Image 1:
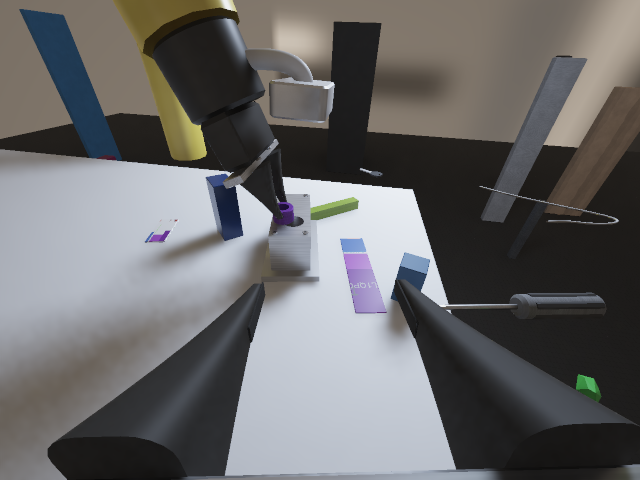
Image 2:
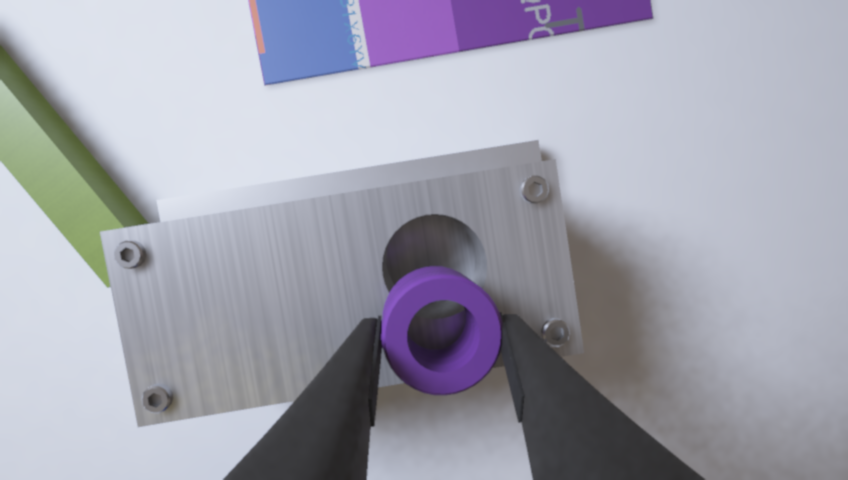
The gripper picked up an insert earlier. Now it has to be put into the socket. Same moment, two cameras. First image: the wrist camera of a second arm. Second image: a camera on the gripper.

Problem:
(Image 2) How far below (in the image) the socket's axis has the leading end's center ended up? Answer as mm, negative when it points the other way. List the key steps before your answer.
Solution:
Leading end at [435, 318], socket at [434, 266]
Gap along the axis ≈ 1.7 mm
Pushed straight in, it lands at [434, 316]
Its miss has a component of 50.2 px toward the bottom of the picture
Scale that way ≈ 4.81 px/mm
Offset = 50.2 / 4.81 = 10.4 mm
So: 10.4

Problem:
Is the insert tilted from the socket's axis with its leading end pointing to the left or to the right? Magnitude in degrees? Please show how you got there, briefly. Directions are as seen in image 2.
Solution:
Leading end at [435, 318]
10 mm back along its center line: [440, 330]
If it were straight, that would be at [437, 330]
The difference has a component of 2.7 px to the right
At about 5.46 px/mm, that's 2.7 / 5.46 = 0.5 mm
Its back end leans asin(0.5 / 10) = 3° that way, so its leading end points to the left
So: left, 3 deg

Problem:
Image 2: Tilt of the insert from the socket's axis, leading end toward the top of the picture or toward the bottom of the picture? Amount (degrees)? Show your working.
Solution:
Leading end at [435, 318]
10 mm back along its center line: [440, 330]
If it were straight, that would be at [437, 330]
The difference has a component of 0.1 px toward the bottom of the picture
At about 5.42 px/mm, that's 0.1 / 5.42 = 0.0 mm
Its back end leans asin(0.0 / 10) = 0° that way
So: 0 deg

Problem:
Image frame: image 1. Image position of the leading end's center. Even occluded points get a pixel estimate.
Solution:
[283, 218]

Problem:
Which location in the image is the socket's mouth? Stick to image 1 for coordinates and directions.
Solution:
[293, 221]

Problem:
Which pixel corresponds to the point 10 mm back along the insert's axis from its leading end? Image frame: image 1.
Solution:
[283, 210]

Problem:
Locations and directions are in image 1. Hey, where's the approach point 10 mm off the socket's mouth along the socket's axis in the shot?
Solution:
[293, 212]

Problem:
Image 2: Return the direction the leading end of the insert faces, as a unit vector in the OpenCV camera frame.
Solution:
[-0.07, -0.05, 1.00]

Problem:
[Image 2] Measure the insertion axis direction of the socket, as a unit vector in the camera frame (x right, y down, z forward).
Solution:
[-0.02, -0.04, 1.00]

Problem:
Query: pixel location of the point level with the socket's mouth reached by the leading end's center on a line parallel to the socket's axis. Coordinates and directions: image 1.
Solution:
[283, 220]

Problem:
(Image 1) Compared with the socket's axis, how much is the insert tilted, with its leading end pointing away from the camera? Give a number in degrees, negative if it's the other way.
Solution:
3

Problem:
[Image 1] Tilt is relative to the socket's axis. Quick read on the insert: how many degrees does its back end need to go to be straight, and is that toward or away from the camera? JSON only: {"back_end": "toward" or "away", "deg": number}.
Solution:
{"back_end": "away", "deg": 3}
